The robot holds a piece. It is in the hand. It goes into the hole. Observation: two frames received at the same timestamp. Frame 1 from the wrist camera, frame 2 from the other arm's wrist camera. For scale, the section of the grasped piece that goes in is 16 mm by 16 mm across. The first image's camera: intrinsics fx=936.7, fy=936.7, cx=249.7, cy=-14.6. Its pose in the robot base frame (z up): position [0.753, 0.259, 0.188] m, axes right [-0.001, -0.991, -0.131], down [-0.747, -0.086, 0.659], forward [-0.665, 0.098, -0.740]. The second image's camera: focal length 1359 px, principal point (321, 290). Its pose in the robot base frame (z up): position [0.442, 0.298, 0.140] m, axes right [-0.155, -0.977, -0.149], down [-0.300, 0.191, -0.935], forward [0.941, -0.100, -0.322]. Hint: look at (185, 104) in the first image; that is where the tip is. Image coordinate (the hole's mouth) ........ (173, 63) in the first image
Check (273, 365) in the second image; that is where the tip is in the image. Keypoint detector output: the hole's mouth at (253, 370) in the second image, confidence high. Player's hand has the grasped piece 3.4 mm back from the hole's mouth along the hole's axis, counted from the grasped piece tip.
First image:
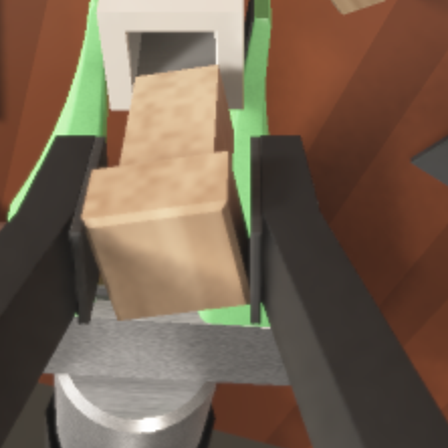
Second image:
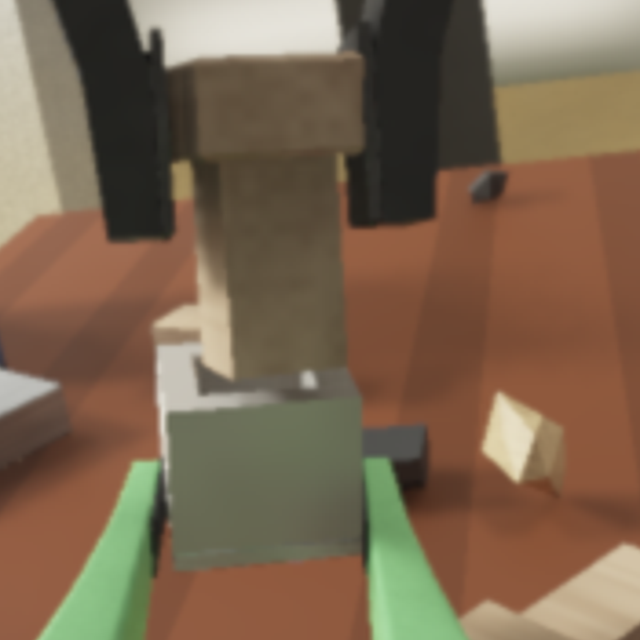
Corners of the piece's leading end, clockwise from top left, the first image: (135, 76), (218, 64), (234, 130), (154, 141)
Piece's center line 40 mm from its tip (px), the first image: (170, 259)
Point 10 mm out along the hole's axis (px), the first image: (170, 103)
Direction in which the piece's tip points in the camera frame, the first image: [0.00, -0.50, 0.87]
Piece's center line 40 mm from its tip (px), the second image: (256, 73)
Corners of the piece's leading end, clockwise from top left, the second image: (203, 363), (311, 352), (348, 367), (232, 380)
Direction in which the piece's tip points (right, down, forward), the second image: [0.05, 0.99, 0.11]
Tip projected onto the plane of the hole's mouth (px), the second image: (274, 388)
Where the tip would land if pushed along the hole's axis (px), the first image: (186, 91)
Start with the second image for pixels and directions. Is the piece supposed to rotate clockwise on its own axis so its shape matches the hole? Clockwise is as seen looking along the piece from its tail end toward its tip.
Yes
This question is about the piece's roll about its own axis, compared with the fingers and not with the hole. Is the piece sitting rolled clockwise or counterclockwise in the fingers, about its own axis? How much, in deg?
Counterclockwise, 10°
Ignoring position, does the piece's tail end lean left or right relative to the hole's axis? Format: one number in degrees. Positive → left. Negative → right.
1
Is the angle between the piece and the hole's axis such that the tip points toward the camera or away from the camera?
Toward
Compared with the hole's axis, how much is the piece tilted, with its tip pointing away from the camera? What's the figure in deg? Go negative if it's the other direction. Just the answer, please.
-11
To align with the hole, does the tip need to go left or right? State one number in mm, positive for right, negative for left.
-2.9
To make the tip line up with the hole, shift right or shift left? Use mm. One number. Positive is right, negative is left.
-2.9
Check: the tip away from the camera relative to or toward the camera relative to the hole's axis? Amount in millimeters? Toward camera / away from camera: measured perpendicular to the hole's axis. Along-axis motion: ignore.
Toward, 7.5 mm
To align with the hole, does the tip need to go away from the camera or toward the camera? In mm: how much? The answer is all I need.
Away, 7.5 mm
